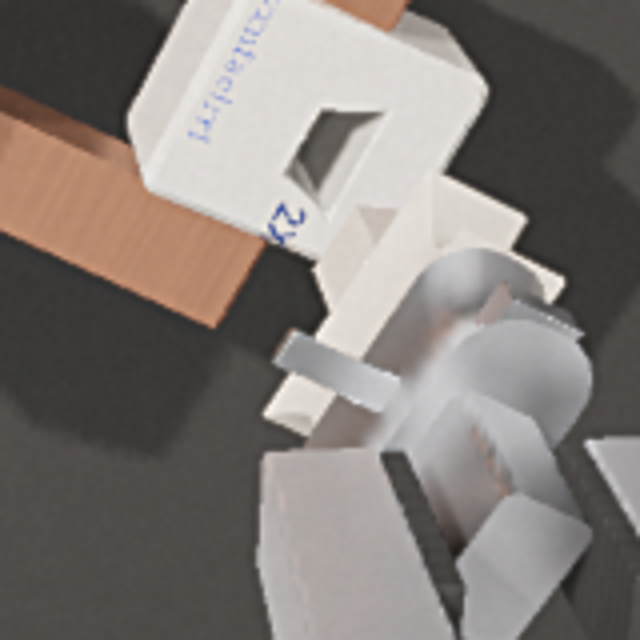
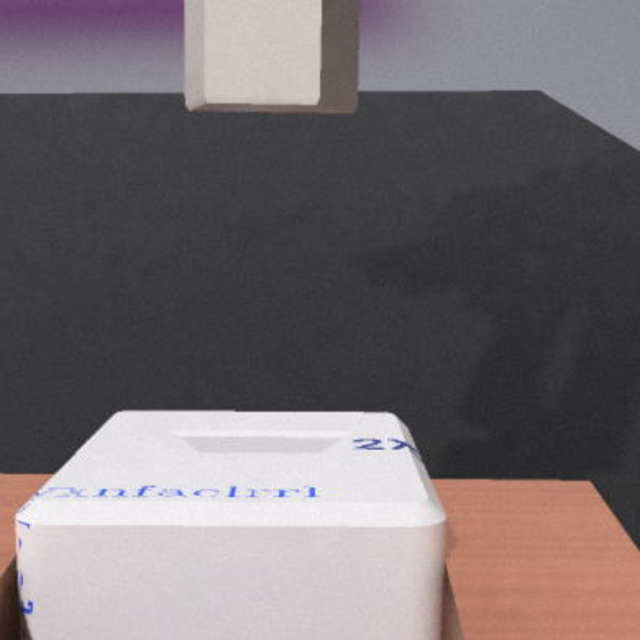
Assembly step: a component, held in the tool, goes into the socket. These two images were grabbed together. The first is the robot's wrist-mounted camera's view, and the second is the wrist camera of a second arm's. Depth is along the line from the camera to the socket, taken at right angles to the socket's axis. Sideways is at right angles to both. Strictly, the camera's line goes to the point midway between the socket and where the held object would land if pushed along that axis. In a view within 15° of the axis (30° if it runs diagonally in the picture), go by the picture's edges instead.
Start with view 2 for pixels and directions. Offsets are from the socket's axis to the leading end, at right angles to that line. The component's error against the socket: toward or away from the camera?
Toward
